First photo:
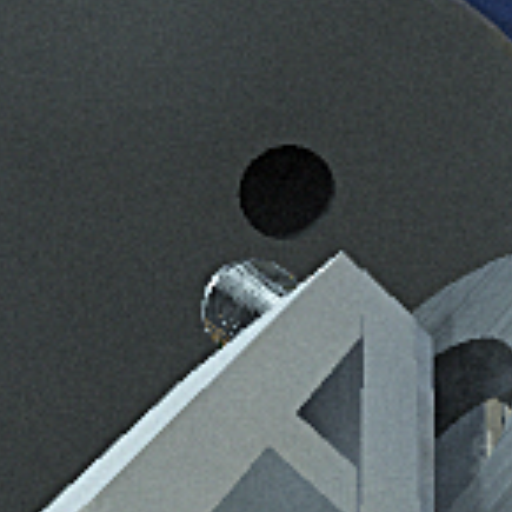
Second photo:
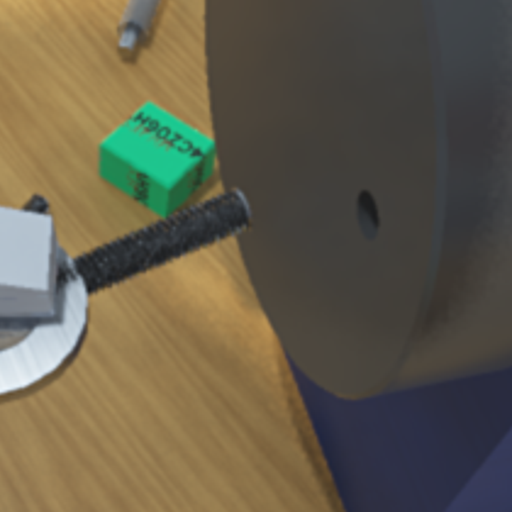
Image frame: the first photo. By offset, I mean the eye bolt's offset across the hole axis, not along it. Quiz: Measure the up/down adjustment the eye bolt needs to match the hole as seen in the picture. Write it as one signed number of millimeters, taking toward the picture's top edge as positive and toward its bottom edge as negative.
+3 mm
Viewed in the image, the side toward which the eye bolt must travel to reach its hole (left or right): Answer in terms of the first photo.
Right
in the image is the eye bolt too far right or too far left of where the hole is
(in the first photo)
too far left
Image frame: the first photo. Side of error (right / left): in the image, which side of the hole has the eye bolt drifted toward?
Left
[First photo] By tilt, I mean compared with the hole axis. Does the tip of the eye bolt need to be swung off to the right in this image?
Yes.
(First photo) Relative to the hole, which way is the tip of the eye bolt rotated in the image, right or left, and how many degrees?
Left, 12 degrees
